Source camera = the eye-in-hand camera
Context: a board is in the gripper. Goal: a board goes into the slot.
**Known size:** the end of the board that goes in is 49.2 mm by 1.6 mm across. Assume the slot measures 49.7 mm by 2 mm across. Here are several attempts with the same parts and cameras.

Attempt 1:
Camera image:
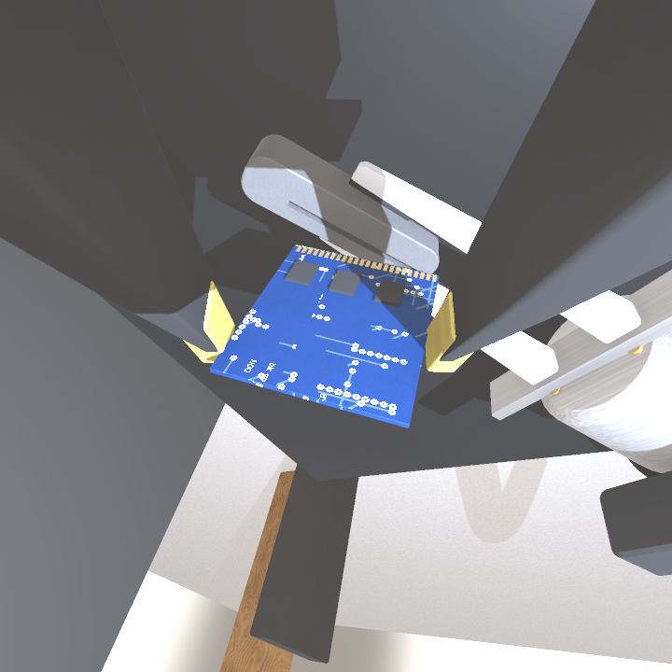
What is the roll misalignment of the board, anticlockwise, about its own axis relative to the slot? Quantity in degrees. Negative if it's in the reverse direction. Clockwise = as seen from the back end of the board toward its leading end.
25
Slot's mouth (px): (356, 239)
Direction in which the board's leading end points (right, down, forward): [0.29, -0.67, 0.69]

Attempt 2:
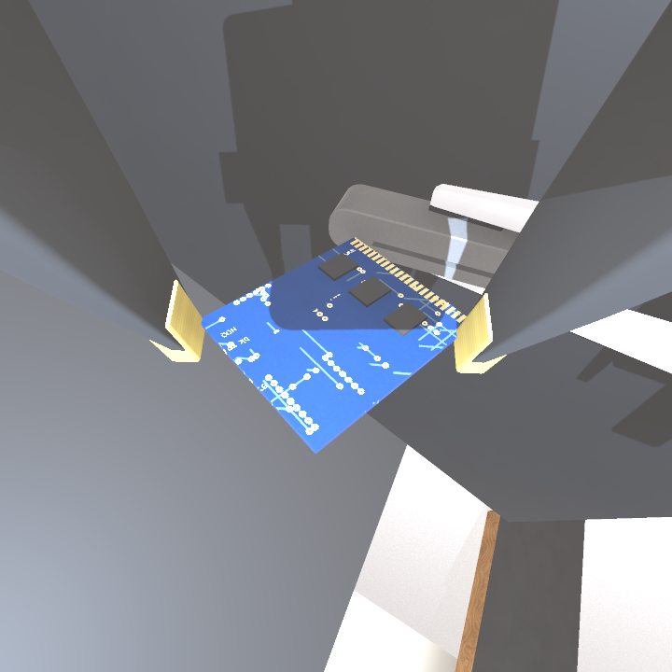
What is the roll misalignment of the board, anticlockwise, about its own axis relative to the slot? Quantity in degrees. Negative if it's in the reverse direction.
0
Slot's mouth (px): (445, 263)
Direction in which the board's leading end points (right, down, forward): [0.74, -0.49, 0.45]

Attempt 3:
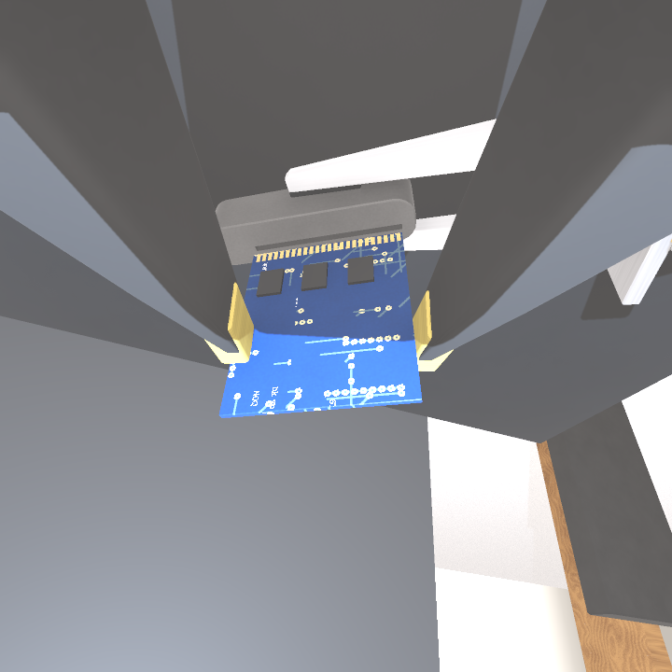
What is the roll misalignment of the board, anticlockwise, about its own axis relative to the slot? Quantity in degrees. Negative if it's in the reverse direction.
0
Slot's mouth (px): (326, 237)
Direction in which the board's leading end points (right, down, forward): [0.02, -0.79, 0.61]

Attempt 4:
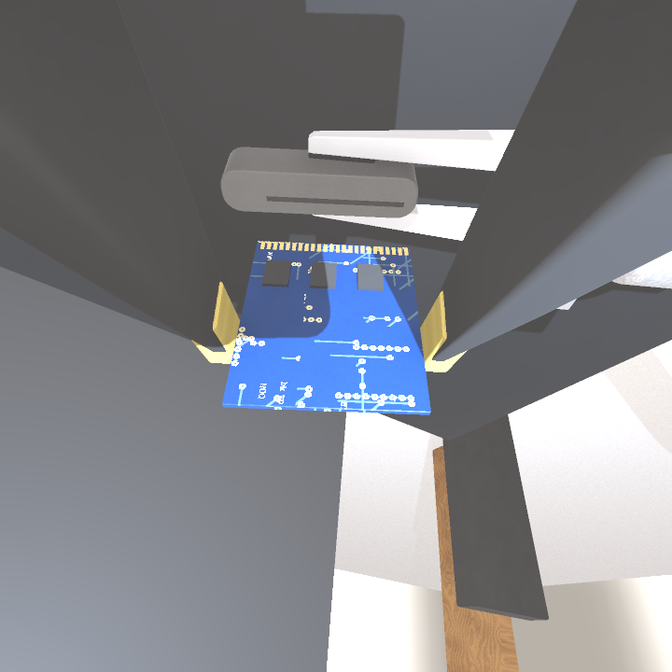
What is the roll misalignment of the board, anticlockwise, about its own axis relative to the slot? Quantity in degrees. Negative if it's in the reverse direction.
0
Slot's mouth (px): (335, 201)
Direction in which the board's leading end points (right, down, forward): [0.02, -0.79, 0.61]

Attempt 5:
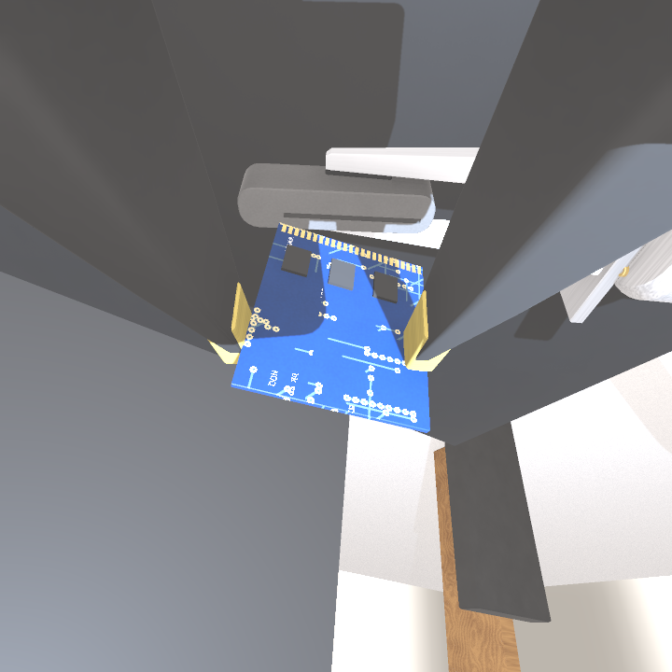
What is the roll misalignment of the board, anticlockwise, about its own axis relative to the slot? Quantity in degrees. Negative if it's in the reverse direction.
-15
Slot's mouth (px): (352, 218)
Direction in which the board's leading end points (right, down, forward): [0.10, -0.79, 0.61]

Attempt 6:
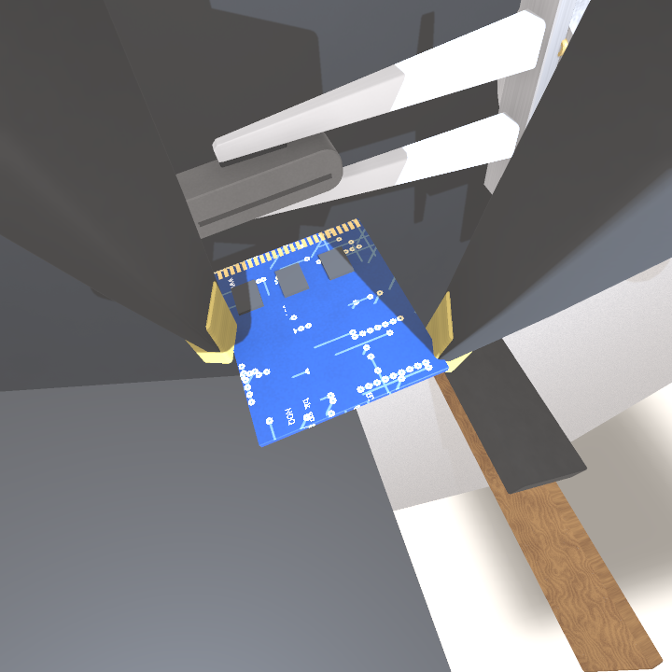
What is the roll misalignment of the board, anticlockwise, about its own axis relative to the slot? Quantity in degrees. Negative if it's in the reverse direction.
0
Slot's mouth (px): (266, 199)
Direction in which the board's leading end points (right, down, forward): [-0.35, -0.77, 0.53]

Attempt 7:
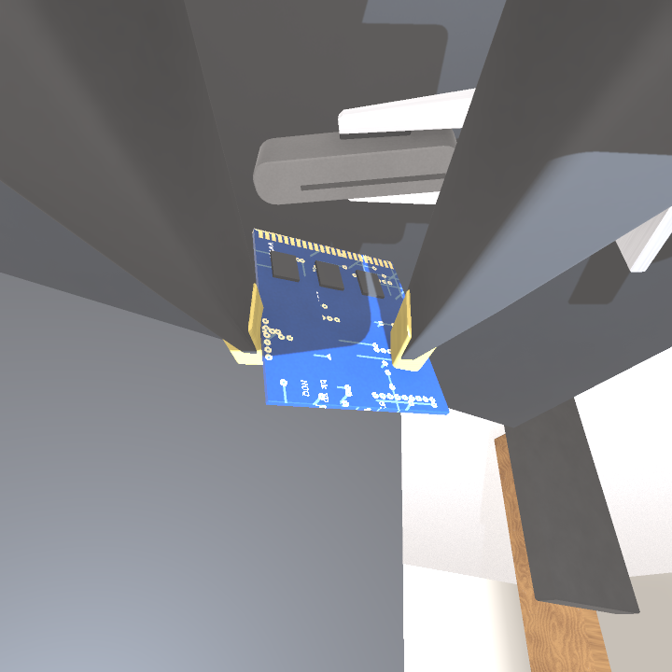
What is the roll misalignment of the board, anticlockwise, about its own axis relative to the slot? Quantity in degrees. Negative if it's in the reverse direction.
-31
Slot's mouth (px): (372, 182)
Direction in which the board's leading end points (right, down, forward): [-0.17, -0.78, 0.60]

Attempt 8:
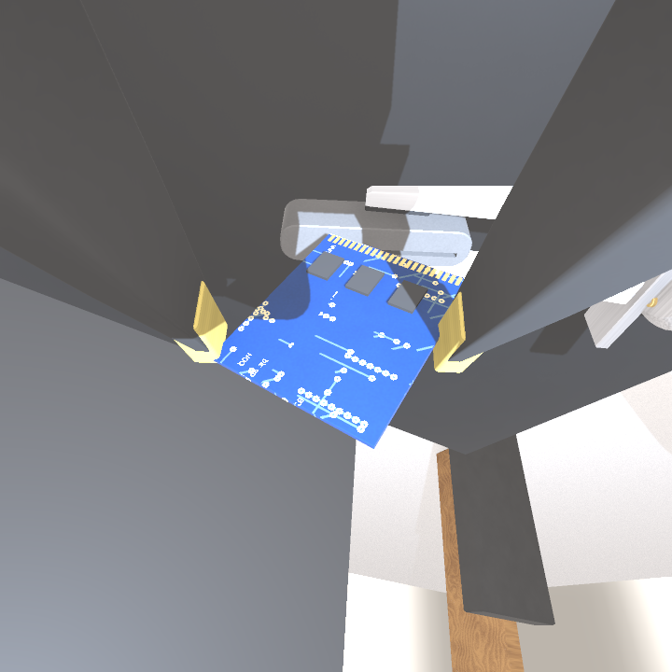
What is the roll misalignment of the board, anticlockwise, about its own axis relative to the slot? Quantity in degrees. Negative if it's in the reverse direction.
6
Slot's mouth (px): (390, 252)
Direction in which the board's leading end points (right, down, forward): [0.53, -0.68, 0.50]
